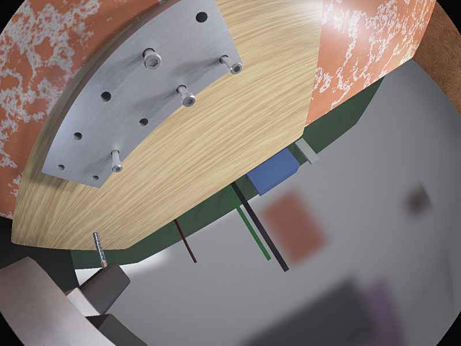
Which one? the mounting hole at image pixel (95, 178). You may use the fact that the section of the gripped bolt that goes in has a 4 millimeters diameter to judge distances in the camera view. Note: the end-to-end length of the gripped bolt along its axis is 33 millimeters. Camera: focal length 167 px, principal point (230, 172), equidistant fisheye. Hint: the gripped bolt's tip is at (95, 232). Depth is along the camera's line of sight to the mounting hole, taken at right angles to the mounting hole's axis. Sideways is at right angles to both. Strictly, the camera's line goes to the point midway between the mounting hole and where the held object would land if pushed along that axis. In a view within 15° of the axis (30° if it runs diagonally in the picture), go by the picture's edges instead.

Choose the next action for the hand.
Move the gripped bolt 5.3 mm to the right and 7.8 mm nearer to the camera. Then guide it straight in.
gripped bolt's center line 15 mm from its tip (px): (101, 257)
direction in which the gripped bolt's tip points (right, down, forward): [-0.49, -0.78, 0.38]
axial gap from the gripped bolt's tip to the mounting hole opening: 33.4 mm
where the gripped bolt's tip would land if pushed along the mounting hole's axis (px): (88, 185)
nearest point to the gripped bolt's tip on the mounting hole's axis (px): (102, 226)
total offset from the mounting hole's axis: 9.4 mm
